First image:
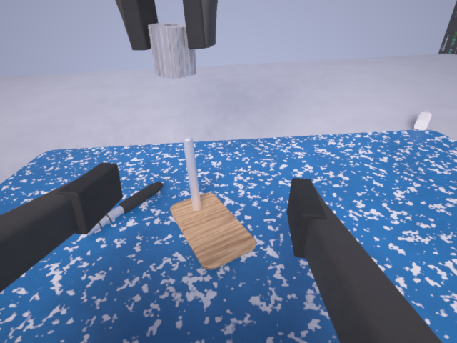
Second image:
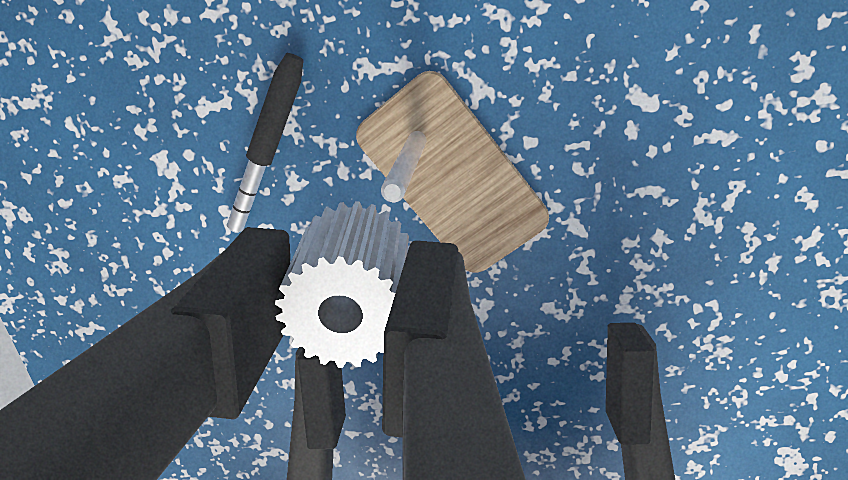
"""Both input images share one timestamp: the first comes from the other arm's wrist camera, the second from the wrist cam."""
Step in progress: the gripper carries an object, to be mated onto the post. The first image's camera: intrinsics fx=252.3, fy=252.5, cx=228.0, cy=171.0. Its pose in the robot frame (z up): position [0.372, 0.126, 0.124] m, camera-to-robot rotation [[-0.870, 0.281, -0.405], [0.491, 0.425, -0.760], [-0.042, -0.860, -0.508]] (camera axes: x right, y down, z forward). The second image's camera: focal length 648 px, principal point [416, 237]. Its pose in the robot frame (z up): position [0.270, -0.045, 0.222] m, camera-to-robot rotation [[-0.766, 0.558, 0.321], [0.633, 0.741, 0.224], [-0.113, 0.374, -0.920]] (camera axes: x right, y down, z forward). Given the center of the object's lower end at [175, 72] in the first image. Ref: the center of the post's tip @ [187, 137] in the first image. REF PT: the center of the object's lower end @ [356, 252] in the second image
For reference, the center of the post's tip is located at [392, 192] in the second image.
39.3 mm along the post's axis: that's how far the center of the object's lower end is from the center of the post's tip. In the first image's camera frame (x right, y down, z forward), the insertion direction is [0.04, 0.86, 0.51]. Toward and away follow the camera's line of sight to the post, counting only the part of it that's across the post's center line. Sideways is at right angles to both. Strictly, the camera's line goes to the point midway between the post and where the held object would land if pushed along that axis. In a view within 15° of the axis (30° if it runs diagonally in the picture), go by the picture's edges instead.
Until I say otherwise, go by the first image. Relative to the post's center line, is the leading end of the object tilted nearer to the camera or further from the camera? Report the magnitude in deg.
further, 6 degrees
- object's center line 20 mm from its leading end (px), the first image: [171, 32]
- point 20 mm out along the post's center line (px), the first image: [183, 106]
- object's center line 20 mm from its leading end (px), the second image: [343, 304]
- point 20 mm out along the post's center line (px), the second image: [379, 218]
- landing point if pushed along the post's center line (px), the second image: [386, 193]
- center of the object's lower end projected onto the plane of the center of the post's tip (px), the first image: [184, 137]

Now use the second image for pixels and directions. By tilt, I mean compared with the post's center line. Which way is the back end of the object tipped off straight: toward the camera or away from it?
The back end is tipped away from the camera.

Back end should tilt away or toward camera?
toward
